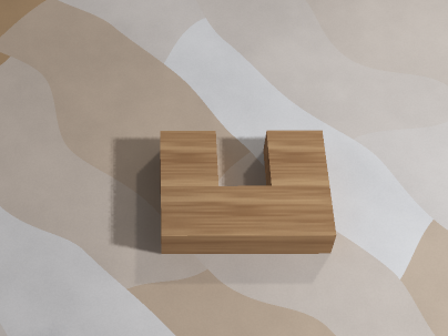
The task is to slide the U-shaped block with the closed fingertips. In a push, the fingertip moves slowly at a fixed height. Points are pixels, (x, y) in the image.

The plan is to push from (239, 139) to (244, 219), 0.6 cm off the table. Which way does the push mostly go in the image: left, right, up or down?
down

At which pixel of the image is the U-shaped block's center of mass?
(243, 195)

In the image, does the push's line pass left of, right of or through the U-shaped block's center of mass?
Through it

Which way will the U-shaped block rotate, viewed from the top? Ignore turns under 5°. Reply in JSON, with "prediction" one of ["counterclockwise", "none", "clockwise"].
{"prediction": "none"}
